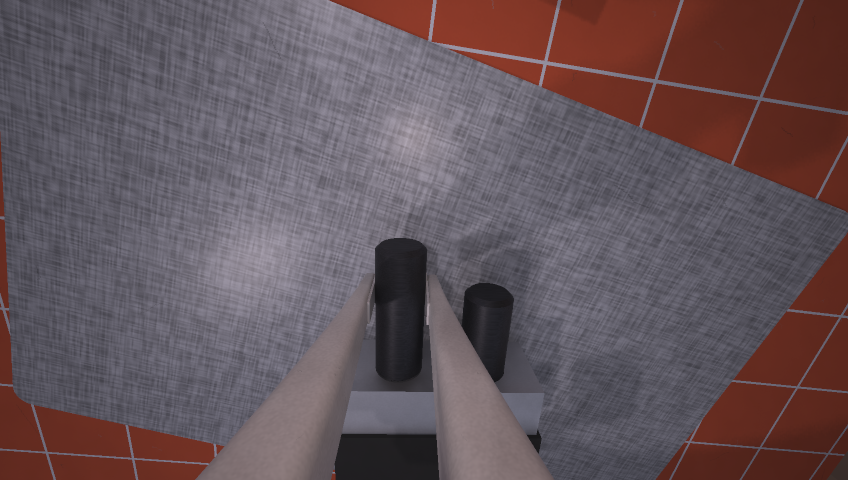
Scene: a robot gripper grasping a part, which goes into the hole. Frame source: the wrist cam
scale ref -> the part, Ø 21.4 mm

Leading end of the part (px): [398, 367]
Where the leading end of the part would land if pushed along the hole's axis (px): [398, 367]
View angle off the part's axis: 50 deg
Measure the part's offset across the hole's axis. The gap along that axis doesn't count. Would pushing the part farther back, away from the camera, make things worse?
No
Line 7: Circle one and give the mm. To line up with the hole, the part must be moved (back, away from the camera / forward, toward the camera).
Back, away from the camera, 1.5 mm
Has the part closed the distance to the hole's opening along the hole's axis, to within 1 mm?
Yes
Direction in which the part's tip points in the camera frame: [-0.04, 0.95, 0.31]
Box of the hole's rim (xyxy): [375, 350, 421, 382]
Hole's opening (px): [398, 365]
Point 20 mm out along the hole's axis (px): [399, 328]
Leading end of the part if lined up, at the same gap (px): [398, 365]
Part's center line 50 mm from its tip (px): [400, 268]
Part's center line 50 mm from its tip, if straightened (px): [400, 268]
